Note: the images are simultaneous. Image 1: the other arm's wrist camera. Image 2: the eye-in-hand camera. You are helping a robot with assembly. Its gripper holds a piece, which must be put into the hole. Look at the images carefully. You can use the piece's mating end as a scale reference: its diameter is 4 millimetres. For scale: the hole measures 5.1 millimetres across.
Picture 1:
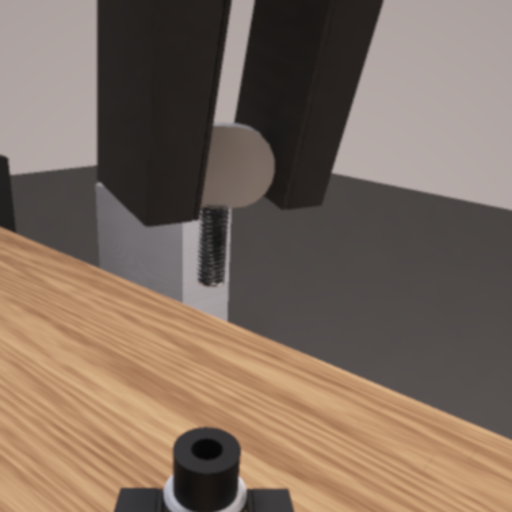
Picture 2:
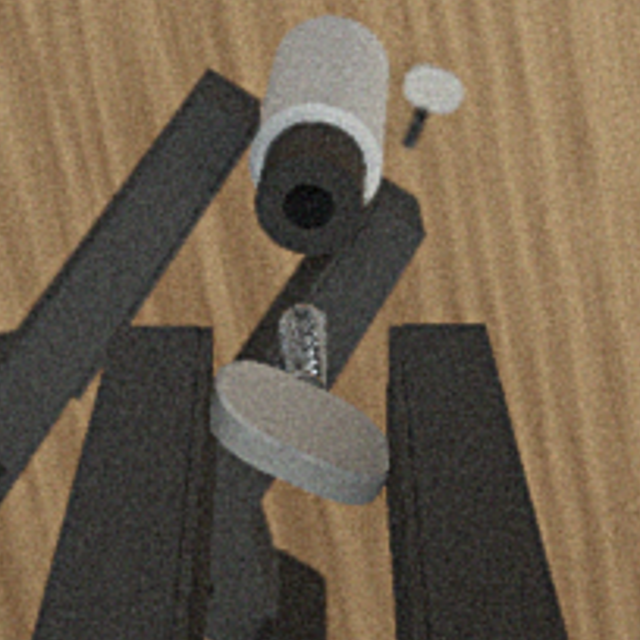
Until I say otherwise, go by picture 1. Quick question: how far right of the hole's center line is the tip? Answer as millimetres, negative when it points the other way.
-0.4
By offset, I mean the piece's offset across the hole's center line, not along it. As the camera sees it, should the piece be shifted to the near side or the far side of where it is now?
the near side
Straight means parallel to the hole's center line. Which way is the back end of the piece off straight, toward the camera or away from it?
Away from the camera, by 5°.
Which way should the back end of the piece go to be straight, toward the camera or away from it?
Toward the camera, by 5°.
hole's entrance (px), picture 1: (207, 449)
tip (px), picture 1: (210, 281)
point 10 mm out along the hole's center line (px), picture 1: (208, 399)
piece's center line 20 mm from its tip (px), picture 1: (218, 132)
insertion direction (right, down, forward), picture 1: [-0.07, 0.81, 0.58]
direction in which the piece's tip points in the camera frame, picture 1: [-0.08, 0.86, 0.50]
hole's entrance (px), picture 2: (308, 206)
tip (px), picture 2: (303, 325)
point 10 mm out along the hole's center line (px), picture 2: (300, 255)
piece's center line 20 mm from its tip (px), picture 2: (298, 461)
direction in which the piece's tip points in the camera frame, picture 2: [-0.01, -0.29, 0.96]
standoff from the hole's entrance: 27.7 mm
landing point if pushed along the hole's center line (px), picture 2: (325, 176)
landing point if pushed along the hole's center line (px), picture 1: (205, 433)
